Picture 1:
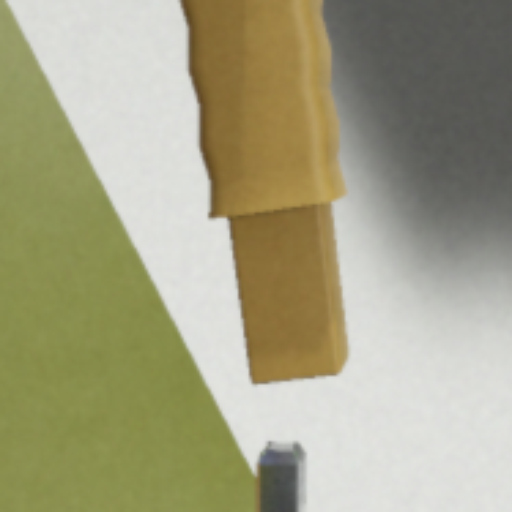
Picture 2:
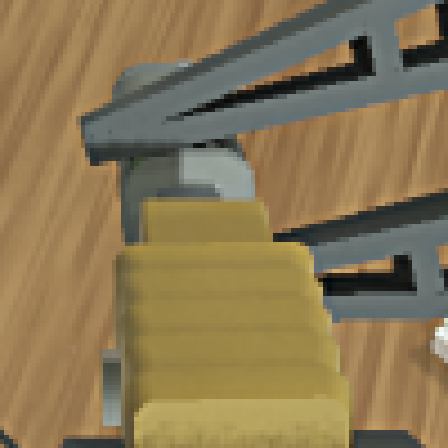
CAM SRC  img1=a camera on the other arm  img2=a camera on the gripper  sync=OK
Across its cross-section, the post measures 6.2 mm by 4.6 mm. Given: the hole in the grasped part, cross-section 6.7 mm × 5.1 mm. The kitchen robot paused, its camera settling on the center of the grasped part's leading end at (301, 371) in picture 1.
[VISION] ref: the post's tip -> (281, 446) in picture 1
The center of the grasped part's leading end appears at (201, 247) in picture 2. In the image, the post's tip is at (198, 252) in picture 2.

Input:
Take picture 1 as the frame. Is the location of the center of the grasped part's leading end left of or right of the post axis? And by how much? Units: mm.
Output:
2 mm right
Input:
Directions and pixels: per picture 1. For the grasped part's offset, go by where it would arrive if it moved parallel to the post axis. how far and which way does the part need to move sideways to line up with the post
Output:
2 mm left
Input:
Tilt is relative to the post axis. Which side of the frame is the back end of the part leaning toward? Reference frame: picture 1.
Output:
Left
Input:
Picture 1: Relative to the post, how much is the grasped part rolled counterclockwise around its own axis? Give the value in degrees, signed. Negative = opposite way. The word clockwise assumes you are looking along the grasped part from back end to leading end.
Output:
-2
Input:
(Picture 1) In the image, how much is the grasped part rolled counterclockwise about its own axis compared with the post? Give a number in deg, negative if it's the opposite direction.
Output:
-2
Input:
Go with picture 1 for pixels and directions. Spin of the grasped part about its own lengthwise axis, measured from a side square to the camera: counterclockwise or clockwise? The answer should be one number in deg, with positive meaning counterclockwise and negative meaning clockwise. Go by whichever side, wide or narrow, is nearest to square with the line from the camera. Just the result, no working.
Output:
-7
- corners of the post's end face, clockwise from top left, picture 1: (267, 440), (300, 441), (296, 451), (262, 450)
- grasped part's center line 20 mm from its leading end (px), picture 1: (274, 162)
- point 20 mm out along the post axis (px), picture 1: (283, 242)
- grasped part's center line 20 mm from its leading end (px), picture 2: (216, 333)
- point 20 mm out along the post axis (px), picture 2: (209, 302)
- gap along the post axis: 8 mm
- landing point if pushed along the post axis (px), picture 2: (197, 230)
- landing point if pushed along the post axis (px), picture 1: (300, 446)
